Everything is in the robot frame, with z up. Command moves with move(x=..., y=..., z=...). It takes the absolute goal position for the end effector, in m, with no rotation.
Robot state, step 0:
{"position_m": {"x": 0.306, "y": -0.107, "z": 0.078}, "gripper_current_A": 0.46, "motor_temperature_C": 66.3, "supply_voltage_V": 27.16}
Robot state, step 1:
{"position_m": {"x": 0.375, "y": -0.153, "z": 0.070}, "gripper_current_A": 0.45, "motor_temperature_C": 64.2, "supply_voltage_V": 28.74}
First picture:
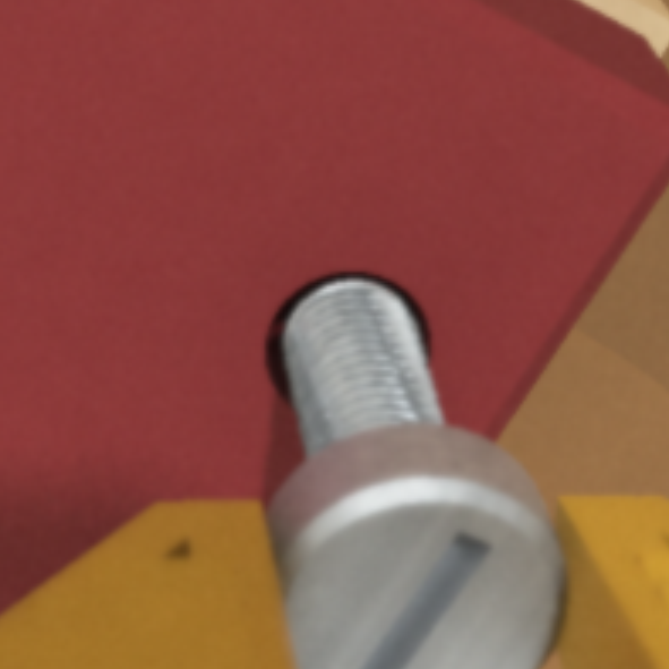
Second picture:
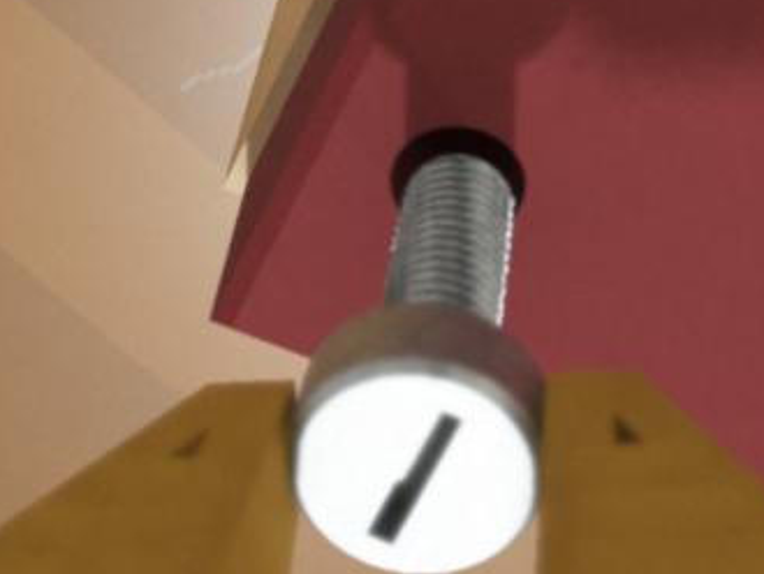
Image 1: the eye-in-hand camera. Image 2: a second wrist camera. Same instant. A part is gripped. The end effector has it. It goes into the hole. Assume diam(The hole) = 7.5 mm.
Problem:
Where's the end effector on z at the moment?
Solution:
0.070
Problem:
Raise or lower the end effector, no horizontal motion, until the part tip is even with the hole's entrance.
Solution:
move(x=0.375, y=-0.153, z=0.070)
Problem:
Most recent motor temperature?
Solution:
64.2 C
